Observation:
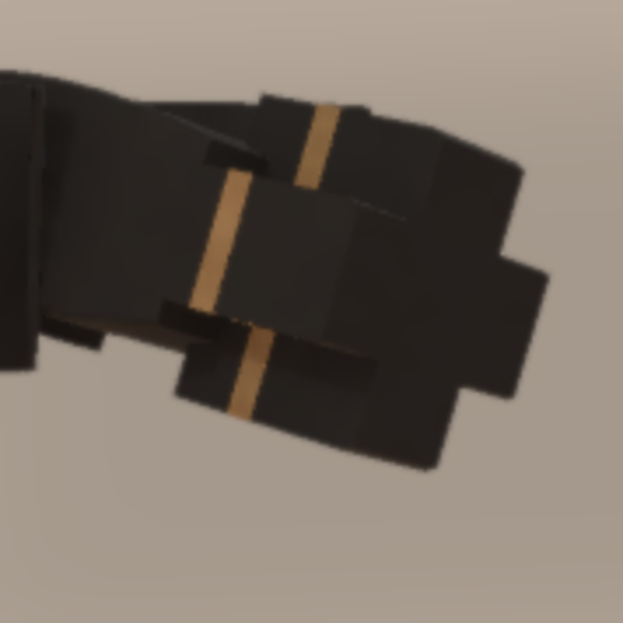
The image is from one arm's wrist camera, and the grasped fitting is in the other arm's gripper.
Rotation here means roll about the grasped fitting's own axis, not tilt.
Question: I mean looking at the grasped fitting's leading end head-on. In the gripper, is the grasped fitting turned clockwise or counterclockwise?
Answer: clockwise
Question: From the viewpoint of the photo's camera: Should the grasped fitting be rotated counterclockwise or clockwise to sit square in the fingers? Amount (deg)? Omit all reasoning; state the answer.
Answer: counterclockwise, 13°
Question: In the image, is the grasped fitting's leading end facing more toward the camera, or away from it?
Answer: toward
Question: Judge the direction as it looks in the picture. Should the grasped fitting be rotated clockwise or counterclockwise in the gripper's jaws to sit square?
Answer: counterclockwise
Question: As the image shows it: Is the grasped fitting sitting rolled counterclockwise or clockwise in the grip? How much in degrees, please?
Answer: clockwise, 13°
